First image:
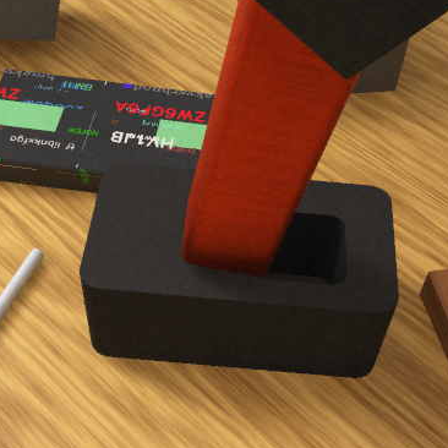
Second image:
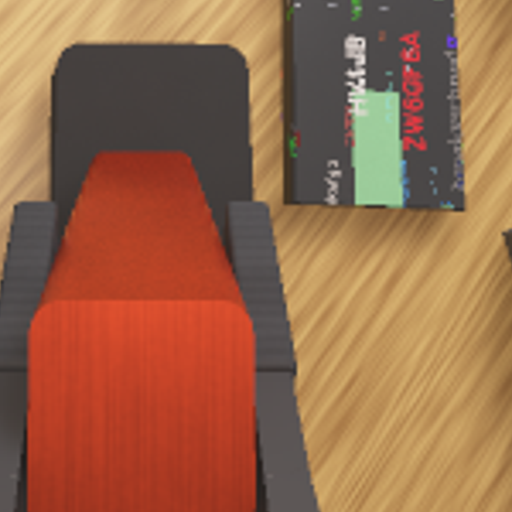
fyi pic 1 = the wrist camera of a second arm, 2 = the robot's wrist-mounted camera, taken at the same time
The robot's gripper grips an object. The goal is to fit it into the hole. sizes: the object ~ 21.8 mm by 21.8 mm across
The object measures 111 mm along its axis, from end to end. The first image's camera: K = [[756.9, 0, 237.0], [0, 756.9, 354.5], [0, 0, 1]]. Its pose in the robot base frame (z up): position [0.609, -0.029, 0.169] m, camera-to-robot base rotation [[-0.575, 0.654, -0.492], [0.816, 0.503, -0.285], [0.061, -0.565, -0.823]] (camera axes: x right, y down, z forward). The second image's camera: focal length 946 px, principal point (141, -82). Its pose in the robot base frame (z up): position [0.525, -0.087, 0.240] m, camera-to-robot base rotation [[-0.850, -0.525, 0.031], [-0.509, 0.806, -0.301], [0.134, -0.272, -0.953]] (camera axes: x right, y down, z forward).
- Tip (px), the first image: (227, 233)
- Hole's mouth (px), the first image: (299, 246)
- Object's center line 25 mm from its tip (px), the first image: (250, 168)
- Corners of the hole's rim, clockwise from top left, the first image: (255, 208), (345, 216), (347, 286), (250, 277)
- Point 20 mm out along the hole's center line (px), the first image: (310, 186)
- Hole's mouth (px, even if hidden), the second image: (144, 293)
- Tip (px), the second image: (141, 203)
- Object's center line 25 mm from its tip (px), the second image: (141, 228)
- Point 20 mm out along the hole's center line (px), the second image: (159, 304)
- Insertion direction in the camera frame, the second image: [-0.13, 0.27, 0.95]
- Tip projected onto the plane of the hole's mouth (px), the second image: (139, 203)
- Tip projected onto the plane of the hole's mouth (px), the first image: (227, 242)

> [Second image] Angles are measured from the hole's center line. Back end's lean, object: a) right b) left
b

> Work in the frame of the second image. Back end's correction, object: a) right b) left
a

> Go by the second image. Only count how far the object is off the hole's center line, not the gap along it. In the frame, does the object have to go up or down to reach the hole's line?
It has to go down in the frame.

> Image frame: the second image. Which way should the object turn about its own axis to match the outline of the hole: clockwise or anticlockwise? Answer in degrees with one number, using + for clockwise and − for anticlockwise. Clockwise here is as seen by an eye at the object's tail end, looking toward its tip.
0

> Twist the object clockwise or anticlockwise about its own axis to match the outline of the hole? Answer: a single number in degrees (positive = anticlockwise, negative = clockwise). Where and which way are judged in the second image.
0

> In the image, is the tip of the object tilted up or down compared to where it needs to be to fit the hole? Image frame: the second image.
up

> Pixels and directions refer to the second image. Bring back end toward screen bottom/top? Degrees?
Toward screen top, 9°

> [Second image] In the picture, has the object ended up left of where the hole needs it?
Yes

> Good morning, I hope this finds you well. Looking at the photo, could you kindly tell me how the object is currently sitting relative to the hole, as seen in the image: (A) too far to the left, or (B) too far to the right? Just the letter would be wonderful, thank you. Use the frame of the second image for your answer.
A

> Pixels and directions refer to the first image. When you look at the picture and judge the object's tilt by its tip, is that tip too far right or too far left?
The tip is too far left.
